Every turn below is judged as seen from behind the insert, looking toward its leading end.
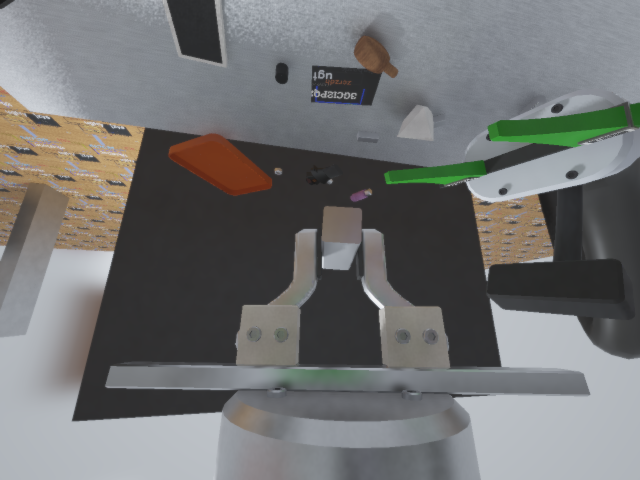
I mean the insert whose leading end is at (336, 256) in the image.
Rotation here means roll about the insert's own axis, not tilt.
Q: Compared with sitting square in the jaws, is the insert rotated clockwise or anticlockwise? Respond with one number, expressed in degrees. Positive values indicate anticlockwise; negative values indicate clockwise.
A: -3.5
